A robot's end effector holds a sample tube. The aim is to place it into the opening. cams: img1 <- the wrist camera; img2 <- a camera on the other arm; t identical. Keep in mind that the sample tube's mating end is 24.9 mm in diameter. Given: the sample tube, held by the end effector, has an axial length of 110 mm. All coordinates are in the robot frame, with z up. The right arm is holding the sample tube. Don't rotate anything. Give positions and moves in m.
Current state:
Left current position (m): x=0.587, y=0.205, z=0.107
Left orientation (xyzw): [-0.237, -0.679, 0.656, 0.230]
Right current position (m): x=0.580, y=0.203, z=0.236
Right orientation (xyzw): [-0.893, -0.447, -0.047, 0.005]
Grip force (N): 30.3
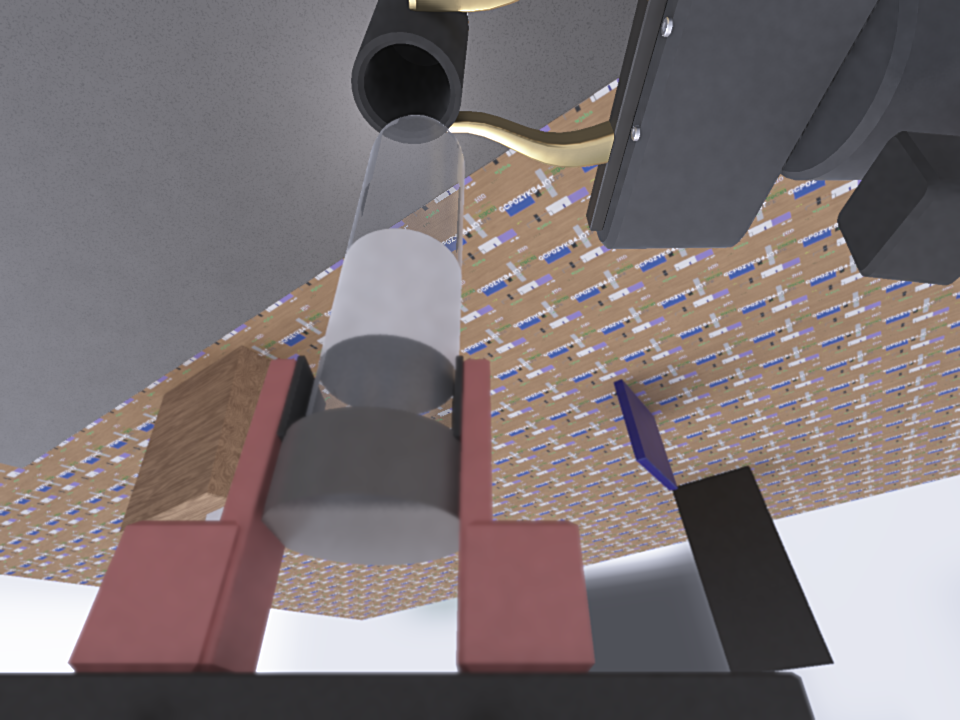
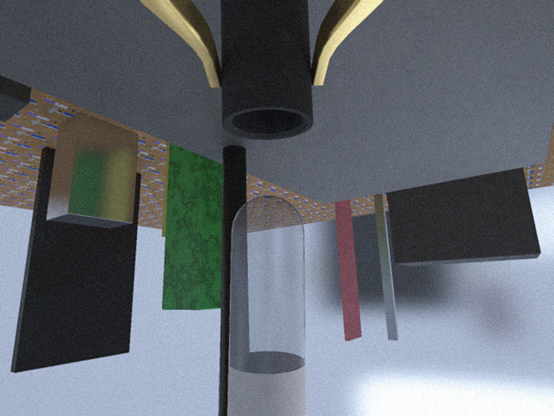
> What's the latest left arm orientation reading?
[-0.237, -0.679, 0.656, 0.230]
